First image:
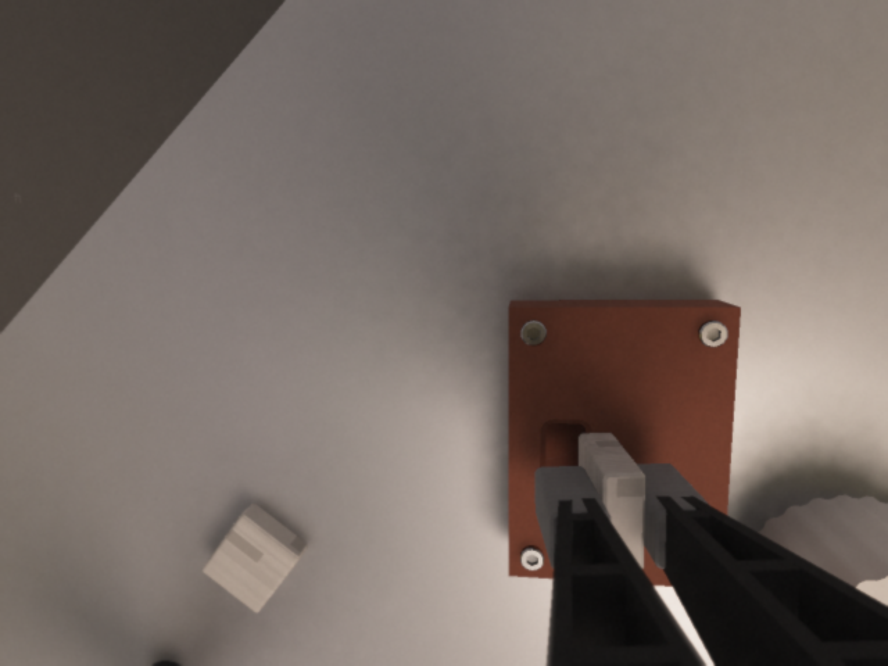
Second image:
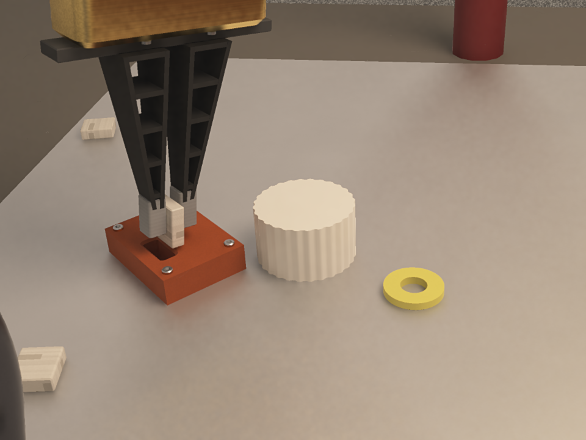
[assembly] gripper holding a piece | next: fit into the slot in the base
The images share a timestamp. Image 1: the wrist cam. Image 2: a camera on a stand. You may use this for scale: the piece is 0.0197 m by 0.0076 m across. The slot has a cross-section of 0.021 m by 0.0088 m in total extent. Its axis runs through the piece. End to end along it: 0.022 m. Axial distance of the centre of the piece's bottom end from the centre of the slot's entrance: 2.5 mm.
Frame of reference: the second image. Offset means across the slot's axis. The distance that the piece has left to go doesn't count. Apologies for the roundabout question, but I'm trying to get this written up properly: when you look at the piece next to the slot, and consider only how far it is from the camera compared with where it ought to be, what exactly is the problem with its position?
It's too far from the camera
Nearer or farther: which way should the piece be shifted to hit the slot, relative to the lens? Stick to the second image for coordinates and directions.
Nearer
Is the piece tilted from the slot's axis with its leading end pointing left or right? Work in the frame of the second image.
left
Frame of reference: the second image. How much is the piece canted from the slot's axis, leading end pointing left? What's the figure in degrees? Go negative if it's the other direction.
6
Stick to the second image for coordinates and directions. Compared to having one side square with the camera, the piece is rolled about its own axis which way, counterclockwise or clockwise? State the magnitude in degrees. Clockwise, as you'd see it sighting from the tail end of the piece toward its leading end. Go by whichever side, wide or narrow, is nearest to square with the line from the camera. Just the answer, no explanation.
30 deg counterclockwise
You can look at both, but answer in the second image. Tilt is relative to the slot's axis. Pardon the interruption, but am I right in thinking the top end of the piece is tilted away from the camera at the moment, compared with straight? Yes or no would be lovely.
Yes
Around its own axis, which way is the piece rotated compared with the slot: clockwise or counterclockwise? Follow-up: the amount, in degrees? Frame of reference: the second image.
1 deg counterclockwise
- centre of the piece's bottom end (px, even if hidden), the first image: [595, 474]
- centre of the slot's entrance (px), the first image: [565, 469]
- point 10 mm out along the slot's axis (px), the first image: [568, 488]
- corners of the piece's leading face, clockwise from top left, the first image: [580, 435], [610, 434], [609, 513], [580, 514]
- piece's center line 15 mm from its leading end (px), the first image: [613, 506]
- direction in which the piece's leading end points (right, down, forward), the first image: [0.02, -0.17, 0.99]
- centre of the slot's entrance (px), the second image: [158, 248]
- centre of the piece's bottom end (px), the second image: [168, 239]
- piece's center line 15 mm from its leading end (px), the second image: [168, 213]
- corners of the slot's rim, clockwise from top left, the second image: [141, 243], [156, 236], [176, 253], [161, 259]
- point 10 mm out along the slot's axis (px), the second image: [156, 231]
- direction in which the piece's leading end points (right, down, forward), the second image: [-0.05, 0.89, 0.46]
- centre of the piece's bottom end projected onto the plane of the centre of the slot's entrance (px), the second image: [169, 243]
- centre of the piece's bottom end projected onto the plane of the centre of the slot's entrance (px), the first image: [594, 470]
